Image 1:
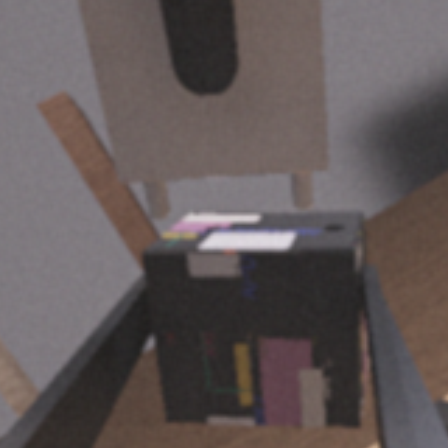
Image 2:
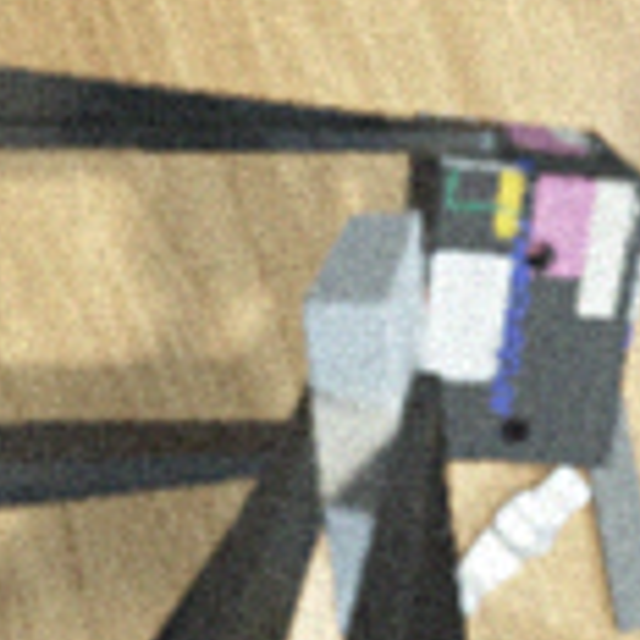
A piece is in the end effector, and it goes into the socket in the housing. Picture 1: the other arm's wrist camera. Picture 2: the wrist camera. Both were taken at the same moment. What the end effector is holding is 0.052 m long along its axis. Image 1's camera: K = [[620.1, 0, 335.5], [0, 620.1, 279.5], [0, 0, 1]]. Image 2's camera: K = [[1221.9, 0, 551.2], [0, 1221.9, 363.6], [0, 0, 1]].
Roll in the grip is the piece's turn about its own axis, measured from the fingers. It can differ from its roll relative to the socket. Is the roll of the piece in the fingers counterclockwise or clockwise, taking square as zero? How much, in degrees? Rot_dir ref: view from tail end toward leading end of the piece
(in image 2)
0°

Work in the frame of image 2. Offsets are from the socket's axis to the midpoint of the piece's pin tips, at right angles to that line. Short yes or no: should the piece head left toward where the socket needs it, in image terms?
No

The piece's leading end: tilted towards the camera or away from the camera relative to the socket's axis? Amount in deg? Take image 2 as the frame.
3° away

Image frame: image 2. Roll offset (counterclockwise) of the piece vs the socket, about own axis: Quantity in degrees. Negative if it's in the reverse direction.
10

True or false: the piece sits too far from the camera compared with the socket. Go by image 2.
False
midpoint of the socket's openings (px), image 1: (274, 228)
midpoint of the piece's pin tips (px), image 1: (232, 211)
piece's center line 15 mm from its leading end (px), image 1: (224, 148)
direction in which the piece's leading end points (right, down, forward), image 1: [0.04, 0.87, 0.49]
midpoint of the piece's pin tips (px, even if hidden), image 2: (401, 333)
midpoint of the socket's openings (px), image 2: (526, 345)
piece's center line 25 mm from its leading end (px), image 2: (384, 393)
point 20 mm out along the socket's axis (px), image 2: (547, 390)
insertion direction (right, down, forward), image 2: [-0.18, -0.37, 0.91]
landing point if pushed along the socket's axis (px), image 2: (396, 311)
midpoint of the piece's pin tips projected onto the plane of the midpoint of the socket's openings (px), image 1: (236, 254)

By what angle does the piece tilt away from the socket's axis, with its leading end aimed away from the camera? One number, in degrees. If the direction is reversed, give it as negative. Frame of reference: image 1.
9

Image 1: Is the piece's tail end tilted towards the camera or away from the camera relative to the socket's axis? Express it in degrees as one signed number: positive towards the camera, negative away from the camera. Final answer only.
9
